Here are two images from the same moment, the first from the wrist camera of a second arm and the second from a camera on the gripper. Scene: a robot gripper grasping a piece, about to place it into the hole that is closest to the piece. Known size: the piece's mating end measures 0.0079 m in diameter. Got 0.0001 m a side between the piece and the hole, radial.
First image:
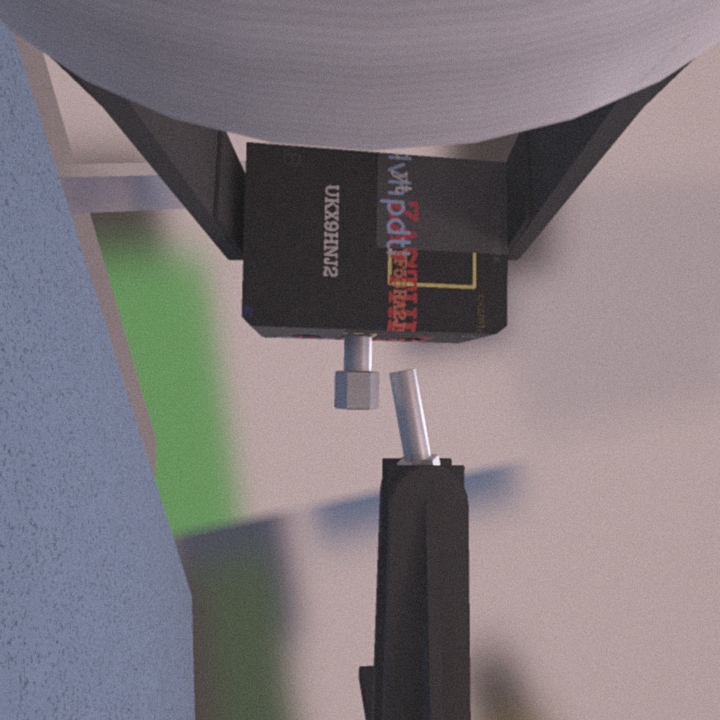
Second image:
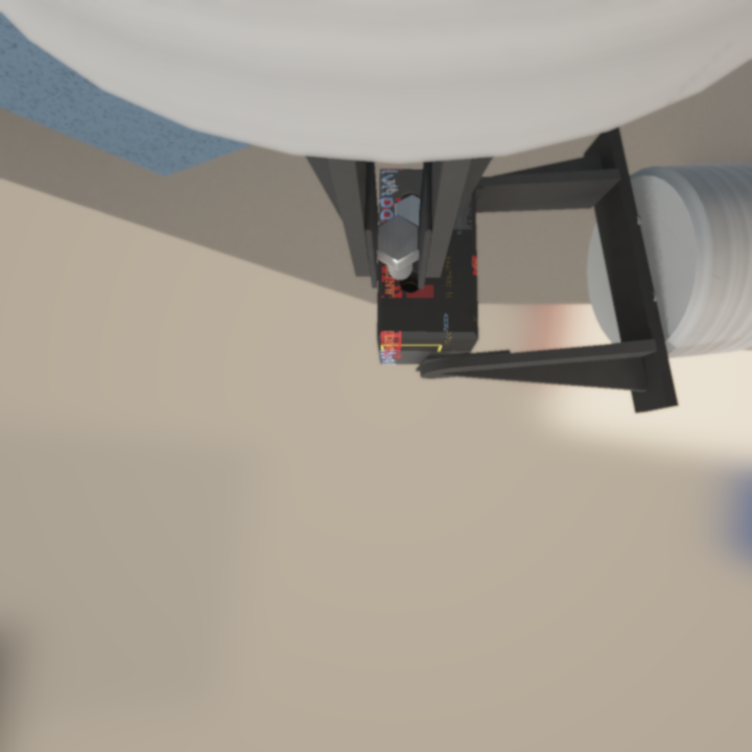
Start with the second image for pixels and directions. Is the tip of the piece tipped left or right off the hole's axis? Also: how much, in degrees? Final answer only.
0.8 degrees right
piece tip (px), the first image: [401, 370]
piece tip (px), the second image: [400, 267]
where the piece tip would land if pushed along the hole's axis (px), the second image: [399, 278]
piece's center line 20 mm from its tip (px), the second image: [398, 253]
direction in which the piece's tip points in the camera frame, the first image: [-0.18, -0.98, -0.01]
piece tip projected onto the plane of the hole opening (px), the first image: [402, 340]
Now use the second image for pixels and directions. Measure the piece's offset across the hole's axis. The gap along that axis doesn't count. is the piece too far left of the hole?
yes
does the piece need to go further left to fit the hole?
no
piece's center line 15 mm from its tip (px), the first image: [410, 420]
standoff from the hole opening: 9.2 mm
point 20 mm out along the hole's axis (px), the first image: [407, 407]
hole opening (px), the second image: [410, 281]
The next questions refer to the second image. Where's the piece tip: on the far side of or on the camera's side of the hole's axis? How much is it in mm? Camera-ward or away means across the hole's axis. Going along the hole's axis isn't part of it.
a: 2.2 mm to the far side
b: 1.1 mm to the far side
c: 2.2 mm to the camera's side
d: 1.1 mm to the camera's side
b
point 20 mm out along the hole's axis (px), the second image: [412, 257]
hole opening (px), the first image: [408, 339]
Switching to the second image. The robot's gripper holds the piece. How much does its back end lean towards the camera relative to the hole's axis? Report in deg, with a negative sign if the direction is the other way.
11.5
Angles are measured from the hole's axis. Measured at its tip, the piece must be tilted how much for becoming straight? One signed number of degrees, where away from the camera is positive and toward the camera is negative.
-11.5°
